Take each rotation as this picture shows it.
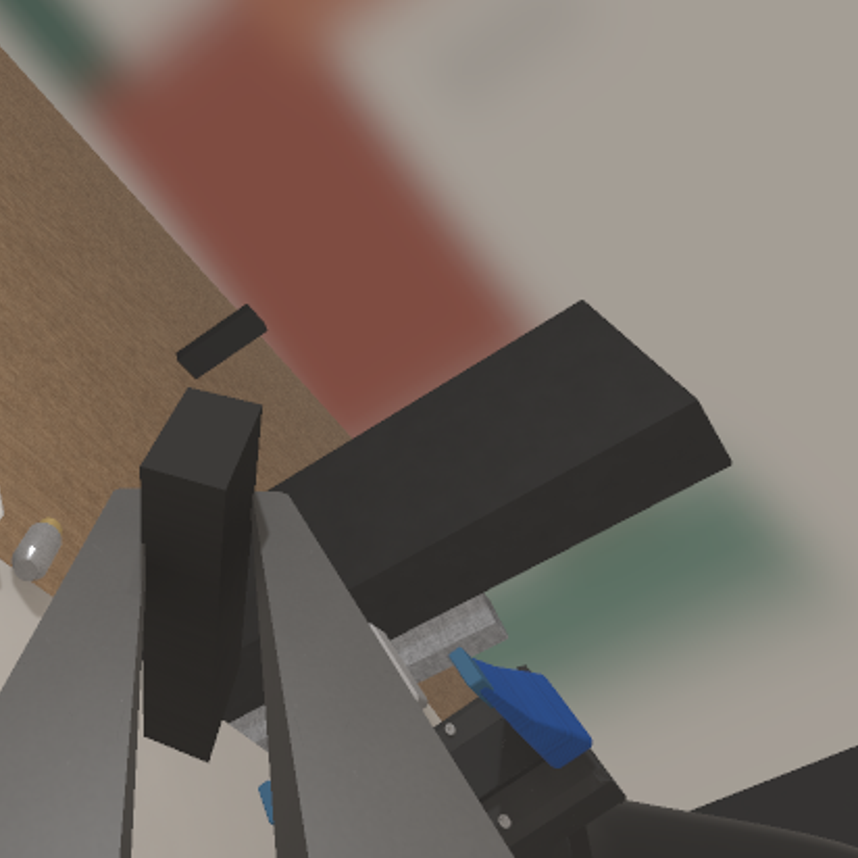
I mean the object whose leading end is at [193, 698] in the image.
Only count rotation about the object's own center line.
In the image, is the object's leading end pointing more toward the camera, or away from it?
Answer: away
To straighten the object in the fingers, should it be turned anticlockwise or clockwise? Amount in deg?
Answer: 20° anticlockwise
